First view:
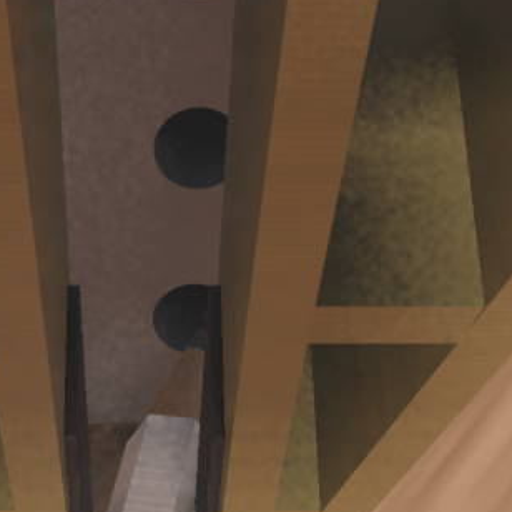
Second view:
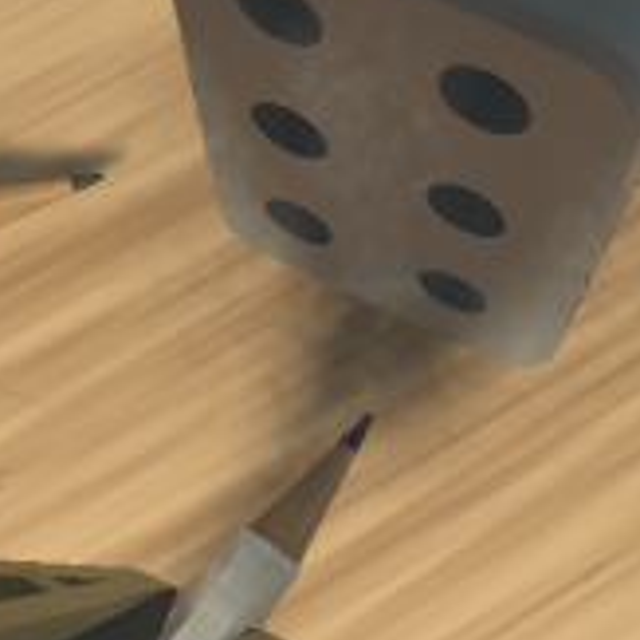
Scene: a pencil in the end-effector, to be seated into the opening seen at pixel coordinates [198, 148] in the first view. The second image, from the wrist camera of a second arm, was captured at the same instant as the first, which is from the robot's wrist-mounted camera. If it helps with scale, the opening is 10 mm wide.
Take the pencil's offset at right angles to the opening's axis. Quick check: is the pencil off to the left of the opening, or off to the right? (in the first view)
It's off to the left.
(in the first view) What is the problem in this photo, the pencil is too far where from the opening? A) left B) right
A
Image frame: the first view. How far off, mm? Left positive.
0.7 mm
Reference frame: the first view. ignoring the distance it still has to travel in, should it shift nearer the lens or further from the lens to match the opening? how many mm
nearer the lens, 7.9 mm
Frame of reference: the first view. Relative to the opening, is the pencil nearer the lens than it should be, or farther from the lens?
Farther
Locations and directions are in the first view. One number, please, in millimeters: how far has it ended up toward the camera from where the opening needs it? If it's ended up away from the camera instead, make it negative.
-7.9 mm
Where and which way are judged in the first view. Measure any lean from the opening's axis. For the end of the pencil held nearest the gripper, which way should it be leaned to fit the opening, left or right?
right
